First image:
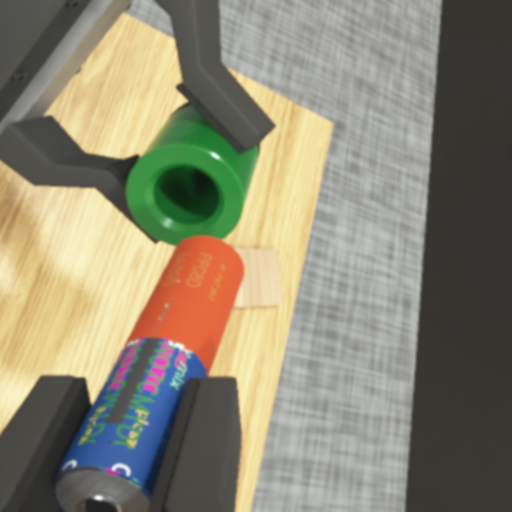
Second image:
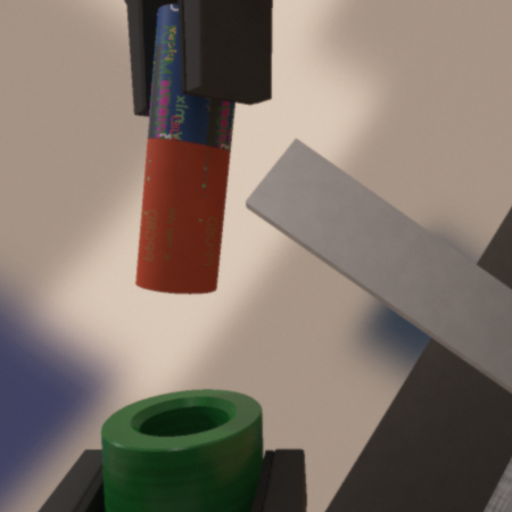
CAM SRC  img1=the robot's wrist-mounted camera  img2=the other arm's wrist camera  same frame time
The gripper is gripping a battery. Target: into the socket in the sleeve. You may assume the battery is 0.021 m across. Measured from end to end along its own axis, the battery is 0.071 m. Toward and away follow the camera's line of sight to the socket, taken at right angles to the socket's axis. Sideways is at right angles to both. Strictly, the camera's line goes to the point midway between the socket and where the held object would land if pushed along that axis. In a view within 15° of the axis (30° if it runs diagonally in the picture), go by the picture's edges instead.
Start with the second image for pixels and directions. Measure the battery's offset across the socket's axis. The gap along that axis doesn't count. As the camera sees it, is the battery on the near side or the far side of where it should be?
the far side
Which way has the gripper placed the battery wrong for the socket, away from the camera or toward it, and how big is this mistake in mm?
Away from the camera, 14 mm.
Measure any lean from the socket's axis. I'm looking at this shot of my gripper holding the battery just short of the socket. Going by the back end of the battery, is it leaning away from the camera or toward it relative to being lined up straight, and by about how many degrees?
Toward the camera, 2.9°
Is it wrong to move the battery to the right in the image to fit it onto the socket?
No
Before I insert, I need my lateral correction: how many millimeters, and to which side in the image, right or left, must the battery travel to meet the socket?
1 mm, right
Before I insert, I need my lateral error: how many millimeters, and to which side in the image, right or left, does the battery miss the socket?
1 mm, left
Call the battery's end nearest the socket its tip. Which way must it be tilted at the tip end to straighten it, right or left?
right
